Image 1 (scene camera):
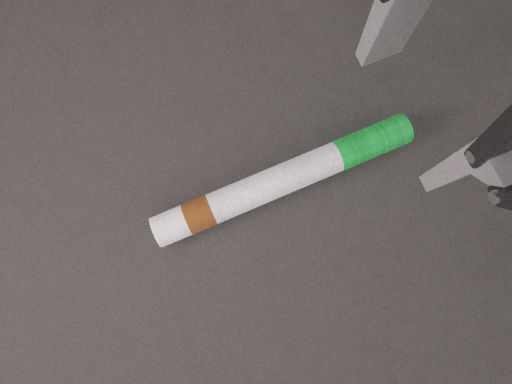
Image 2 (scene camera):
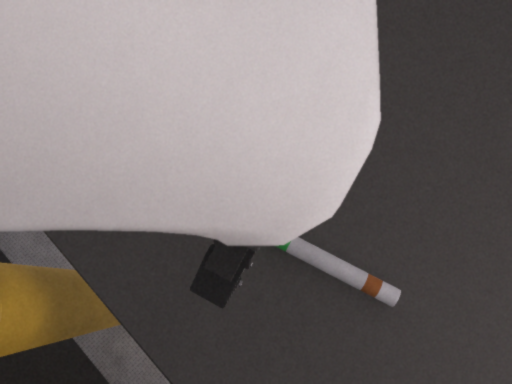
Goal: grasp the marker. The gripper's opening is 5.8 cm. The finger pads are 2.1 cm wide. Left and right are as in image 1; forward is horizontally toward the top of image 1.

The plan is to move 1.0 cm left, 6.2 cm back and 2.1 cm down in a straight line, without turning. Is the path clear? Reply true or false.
true
